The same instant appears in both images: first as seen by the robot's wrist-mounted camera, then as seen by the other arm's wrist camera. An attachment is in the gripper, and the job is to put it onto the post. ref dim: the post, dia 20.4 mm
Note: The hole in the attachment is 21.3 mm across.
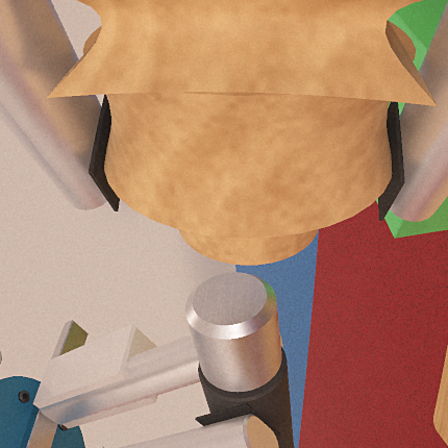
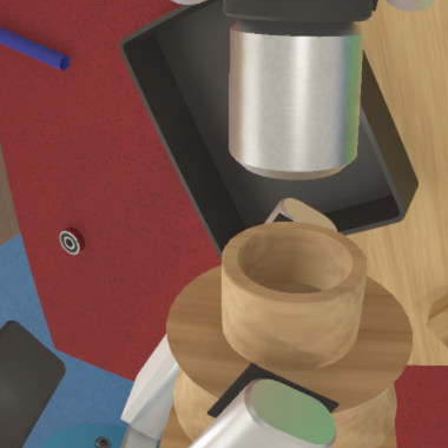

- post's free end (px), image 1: x=229, y=297
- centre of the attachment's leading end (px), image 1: x=248, y=216
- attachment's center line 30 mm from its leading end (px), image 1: x=249, y=68
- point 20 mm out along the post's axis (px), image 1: x=215, y=223
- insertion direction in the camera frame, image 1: [0.09, 0.70, 0.71]
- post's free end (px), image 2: x=293, y=162
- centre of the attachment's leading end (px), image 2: x=295, y=258
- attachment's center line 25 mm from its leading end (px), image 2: x=288, y=355
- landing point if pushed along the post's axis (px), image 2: x=297, y=150
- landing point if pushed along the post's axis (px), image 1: x=258, y=295

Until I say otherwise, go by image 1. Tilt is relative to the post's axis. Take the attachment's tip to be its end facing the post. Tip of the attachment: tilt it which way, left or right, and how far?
6° to the right

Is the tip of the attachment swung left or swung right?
It's swung left.

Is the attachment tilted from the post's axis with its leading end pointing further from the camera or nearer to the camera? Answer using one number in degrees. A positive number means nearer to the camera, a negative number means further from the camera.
-4

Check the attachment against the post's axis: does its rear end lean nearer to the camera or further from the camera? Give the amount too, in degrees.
nearer, 4 degrees

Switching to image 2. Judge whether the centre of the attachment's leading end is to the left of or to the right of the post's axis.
right

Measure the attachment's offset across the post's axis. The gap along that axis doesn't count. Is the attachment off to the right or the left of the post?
It's off to the right.

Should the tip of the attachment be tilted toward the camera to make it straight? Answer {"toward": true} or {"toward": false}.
{"toward": false}

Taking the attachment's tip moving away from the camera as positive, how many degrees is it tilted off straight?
-6°
